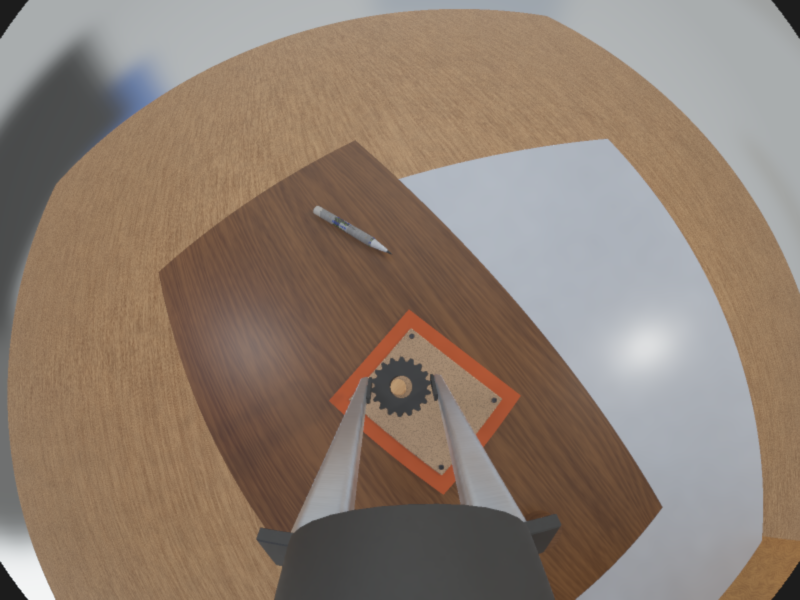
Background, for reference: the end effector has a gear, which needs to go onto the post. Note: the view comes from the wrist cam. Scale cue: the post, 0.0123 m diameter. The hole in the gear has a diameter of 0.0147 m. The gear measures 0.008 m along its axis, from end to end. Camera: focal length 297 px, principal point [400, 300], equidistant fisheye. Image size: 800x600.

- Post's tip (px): [397, 386]
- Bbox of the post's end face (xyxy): [390, 379, 405, 394]
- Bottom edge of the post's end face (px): [397, 394]
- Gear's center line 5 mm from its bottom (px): [400, 386]
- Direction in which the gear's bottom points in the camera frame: [0.11, 0.31, 0.94]
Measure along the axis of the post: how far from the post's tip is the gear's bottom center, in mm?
Can't tell exactly when looking along the axis: probably 34 to 59 mm. A side view would help.
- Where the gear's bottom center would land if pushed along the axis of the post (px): [403, 390]
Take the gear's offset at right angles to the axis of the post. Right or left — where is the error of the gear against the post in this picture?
Right
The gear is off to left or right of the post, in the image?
Right
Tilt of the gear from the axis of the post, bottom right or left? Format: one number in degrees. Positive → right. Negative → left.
4.3
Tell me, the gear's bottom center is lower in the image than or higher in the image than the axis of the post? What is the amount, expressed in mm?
Lower, 3.0 mm
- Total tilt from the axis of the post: 5.1 degrees
